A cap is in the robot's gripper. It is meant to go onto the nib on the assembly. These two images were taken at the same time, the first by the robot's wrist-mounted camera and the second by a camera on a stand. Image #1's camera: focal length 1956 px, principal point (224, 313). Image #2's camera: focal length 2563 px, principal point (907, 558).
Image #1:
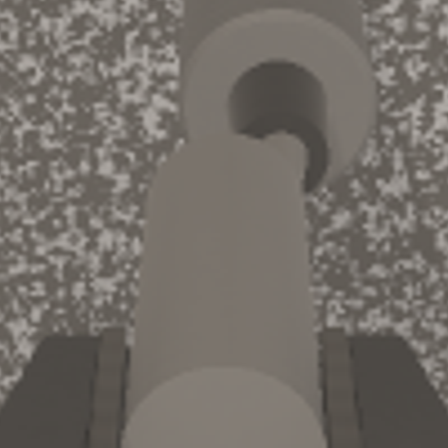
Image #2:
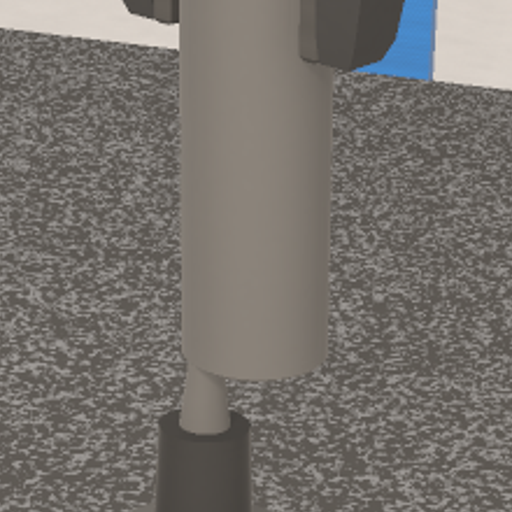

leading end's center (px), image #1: (225, 205)
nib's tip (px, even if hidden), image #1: (283, 193)
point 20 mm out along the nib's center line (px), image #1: (292, 327)
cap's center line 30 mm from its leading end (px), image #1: (224, 408)
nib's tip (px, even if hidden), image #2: (206, 347)
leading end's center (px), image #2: (255, 353)
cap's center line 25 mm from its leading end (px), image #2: (257, 37)
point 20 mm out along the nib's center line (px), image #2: (210, 95)
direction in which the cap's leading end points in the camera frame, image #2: [-0.12, 0.88, 0.46]
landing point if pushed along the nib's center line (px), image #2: (255, 357)
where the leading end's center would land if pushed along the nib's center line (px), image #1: (225, 203)
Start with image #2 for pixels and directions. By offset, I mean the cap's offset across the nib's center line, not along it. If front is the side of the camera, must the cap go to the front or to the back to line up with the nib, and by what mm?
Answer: To the back, 2 mm.
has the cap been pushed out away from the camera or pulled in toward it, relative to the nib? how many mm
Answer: pulled in toward the camera, 2 mm
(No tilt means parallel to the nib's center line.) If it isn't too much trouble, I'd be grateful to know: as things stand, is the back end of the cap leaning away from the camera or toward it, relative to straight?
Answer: Toward
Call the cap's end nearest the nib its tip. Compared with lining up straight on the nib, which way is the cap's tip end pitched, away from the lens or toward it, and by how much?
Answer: Away from the lens, 2°
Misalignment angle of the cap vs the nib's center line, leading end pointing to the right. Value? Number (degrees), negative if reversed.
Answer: 1
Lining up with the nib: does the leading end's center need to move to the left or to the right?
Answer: left
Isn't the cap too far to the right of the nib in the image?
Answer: Yes
